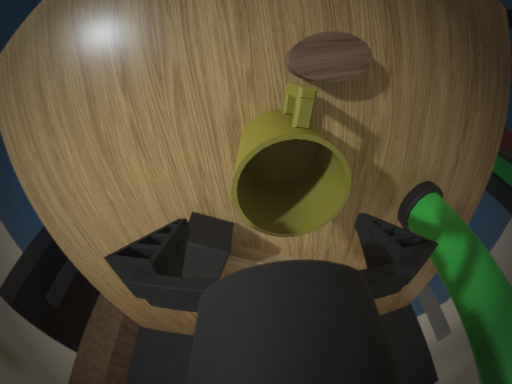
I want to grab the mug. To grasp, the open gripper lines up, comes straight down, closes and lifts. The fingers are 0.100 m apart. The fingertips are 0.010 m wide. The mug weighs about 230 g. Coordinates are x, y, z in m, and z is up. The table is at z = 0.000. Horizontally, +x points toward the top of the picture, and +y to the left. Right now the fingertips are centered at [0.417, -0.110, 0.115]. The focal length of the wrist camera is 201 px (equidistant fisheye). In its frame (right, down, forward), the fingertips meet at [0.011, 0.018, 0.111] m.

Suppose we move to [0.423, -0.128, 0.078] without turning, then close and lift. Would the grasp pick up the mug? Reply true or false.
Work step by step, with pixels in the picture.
Open fingertips: [224, 183] and [359, 181]
Their height above the table: 0.078 m
Way in: clear.
The fingers overlap it by 0.008 m from their tips.
Width at the pads: 0.083 m
Once gripped, the pads press on it head-on.
Weight: about 230 g
Center of mass: [285, 156], 0.002 m horizontally from the middle of where it's gripped
The pads can hold that.
Answer: true
